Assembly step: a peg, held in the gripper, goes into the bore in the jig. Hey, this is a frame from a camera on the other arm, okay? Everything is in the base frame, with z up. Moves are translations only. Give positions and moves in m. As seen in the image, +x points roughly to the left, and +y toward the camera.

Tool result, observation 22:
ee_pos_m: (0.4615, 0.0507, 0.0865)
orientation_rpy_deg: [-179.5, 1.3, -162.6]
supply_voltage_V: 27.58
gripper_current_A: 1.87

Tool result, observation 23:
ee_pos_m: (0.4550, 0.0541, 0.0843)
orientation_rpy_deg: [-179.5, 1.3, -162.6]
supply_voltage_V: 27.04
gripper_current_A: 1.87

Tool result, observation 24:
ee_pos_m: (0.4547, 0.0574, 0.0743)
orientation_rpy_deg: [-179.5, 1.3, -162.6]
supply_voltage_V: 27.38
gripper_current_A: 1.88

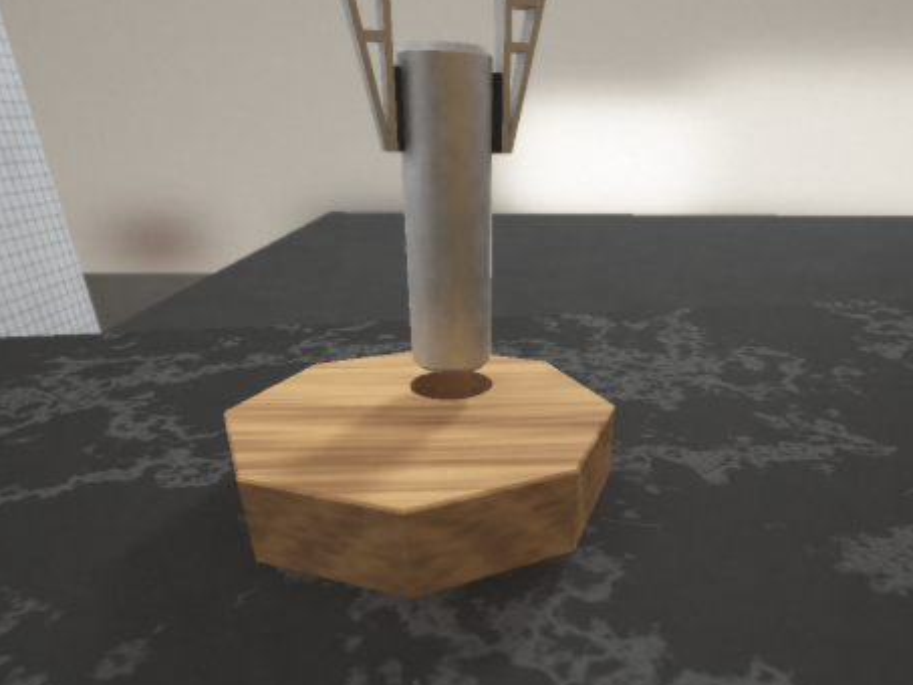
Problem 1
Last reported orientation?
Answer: [-179.5, 1.3, -162.6]
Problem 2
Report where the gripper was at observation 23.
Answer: (0.4550, 0.0541, 0.0843)
